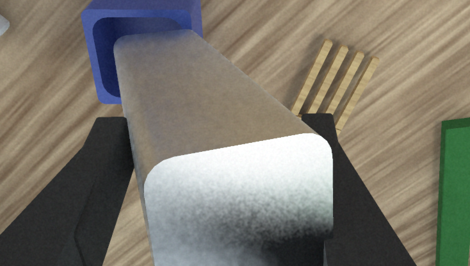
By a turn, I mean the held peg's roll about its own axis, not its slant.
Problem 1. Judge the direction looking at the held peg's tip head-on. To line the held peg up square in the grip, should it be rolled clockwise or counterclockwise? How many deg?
2.2° counterclockwise

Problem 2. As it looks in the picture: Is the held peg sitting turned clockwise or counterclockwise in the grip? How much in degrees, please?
2.2° counterclockwise
